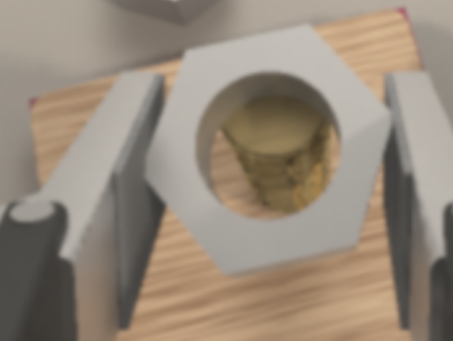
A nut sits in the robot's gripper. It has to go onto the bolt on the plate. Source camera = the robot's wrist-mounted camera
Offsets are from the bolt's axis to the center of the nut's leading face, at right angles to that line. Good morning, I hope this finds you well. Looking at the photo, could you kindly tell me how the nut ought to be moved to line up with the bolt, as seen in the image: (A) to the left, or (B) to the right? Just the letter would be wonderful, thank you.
A
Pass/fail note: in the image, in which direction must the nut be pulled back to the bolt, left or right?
Left
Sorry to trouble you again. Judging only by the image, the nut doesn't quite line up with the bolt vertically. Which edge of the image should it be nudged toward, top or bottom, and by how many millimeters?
Top, 10.5 mm
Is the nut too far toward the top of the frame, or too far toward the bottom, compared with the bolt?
Too far toward the bottom
